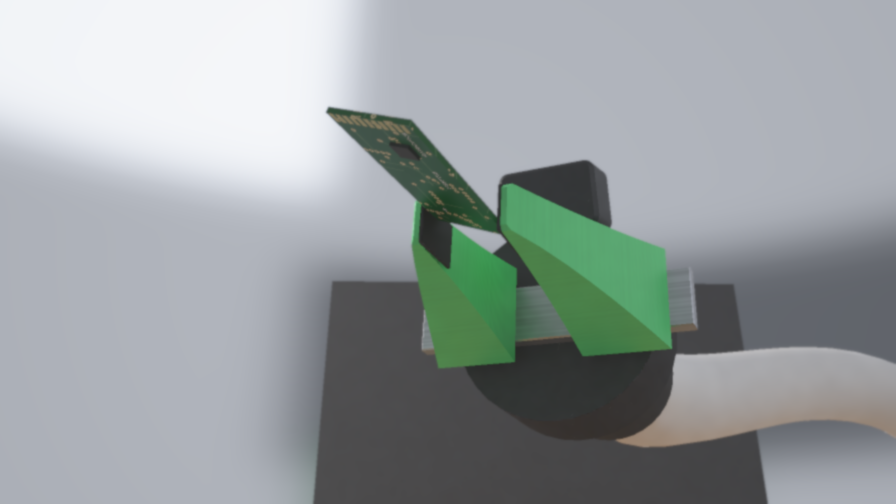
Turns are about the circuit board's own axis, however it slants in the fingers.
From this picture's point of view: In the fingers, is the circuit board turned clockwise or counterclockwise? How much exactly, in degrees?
clockwise, 21.3°

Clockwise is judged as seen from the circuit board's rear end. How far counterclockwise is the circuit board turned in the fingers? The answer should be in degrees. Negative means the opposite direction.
21.3

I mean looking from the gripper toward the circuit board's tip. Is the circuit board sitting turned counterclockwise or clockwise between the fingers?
counterclockwise

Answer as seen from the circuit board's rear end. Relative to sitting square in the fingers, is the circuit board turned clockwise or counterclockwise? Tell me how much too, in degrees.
counterclockwise, 21.3°
